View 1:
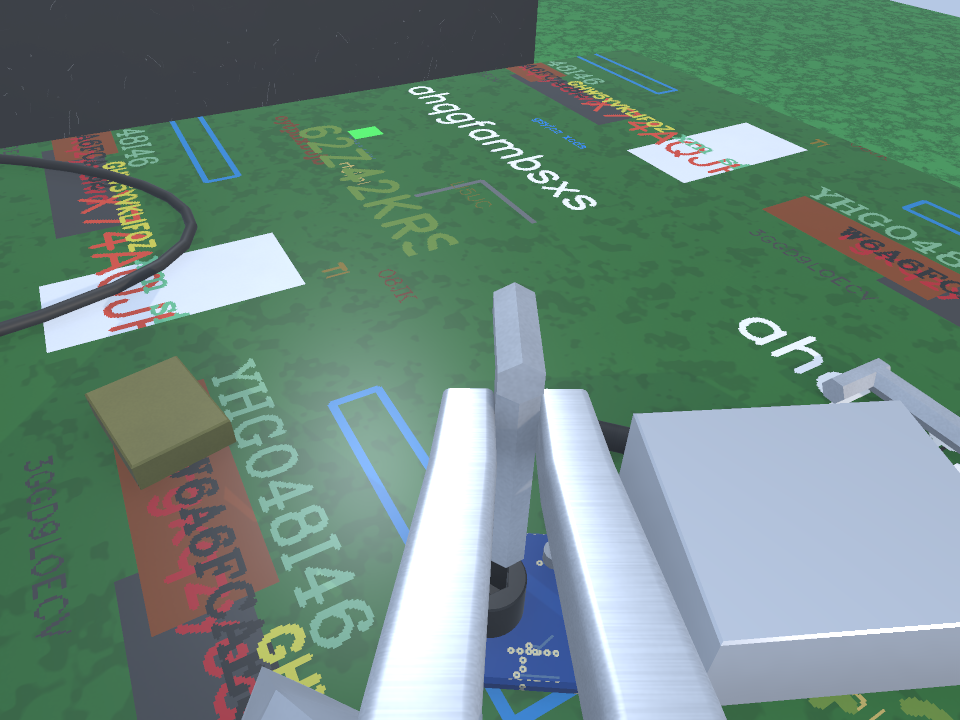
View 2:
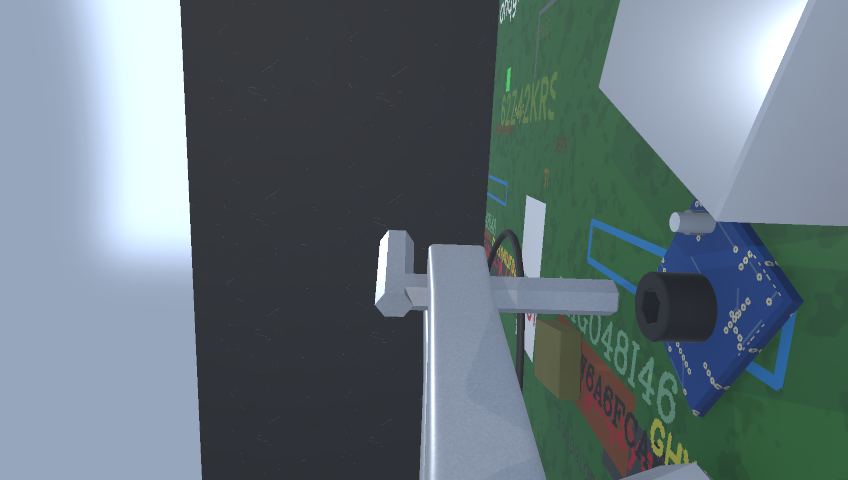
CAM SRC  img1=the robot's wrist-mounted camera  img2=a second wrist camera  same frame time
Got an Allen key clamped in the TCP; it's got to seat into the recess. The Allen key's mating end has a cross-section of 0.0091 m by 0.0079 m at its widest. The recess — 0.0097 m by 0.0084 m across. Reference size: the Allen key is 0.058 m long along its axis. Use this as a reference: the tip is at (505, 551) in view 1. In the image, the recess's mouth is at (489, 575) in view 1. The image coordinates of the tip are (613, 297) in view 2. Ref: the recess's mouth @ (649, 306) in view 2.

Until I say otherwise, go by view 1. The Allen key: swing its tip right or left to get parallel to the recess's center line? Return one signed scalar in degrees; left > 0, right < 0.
0
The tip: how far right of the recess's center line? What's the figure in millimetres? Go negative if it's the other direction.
3
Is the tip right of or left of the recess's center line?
Right
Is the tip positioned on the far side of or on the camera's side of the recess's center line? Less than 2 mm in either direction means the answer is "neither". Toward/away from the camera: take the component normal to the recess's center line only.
neither
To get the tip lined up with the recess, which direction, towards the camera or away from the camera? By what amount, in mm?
0 mm
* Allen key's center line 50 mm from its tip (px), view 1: (518, 381)
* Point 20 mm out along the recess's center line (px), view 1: (492, 522)
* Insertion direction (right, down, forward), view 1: [-0.02, 0.77, 0.64]
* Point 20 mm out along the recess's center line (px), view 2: (571, 303)
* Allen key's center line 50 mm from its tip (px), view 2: (409, 291)
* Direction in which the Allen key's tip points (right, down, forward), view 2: [1.00, 0.03, 0.04]
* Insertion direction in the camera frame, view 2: [1.00, 0.03, 0.04]
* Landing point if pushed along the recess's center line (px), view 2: (655, 299)
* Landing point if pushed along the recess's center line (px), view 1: (503, 577)
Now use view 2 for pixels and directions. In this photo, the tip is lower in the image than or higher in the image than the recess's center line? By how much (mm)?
Higher, 2 mm
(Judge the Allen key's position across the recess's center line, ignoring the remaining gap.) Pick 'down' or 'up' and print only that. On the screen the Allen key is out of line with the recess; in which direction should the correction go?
down
